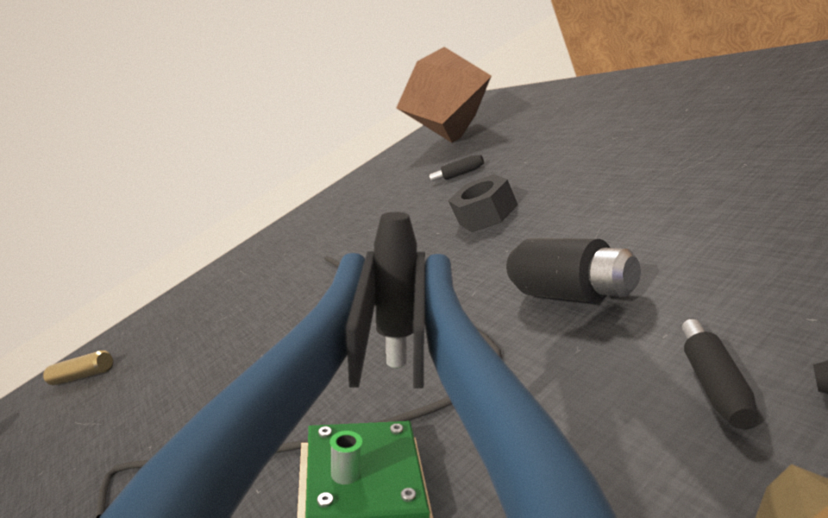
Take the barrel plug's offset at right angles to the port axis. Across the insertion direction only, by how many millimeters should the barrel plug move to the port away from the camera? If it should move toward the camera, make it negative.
+4 mm

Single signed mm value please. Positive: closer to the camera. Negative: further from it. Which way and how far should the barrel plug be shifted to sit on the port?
-4

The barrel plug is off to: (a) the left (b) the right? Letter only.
b

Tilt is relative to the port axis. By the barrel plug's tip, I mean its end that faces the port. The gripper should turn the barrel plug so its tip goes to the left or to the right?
So the tip goes to the left.

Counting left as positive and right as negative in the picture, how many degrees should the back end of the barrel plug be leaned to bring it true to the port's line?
-3°
